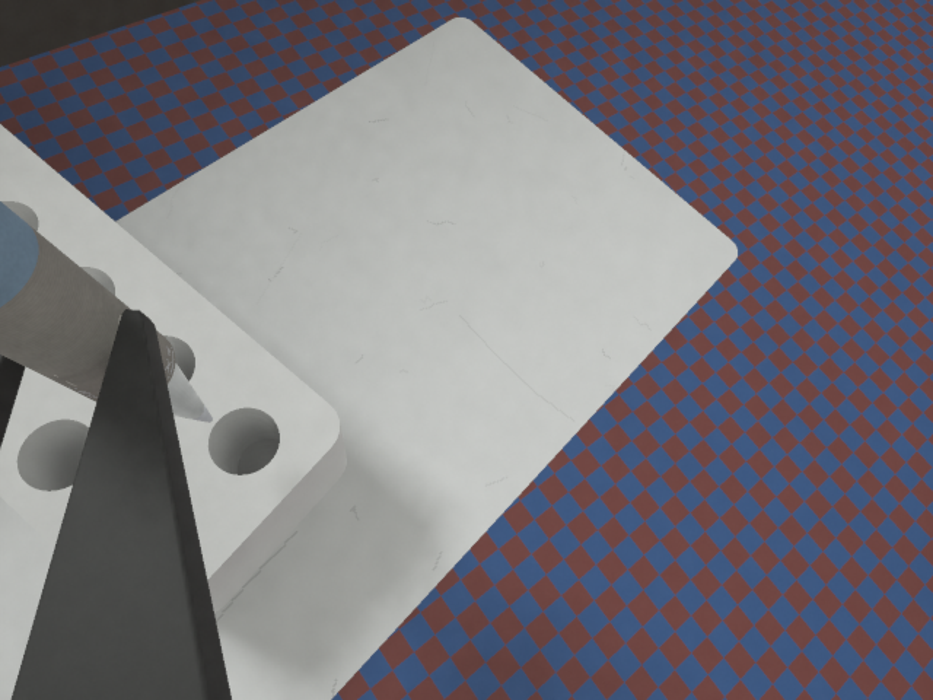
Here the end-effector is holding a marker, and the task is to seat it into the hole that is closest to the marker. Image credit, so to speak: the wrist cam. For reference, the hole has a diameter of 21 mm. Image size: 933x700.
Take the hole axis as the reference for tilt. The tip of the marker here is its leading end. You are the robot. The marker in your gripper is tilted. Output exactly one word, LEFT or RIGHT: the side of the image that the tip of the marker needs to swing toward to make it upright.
LEFT
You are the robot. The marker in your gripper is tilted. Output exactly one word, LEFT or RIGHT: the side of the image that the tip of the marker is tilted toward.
RIGHT
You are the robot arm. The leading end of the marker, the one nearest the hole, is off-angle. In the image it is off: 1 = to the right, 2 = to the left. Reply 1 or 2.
1
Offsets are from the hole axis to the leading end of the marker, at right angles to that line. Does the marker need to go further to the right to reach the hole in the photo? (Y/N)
Y
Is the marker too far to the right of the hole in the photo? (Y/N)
N
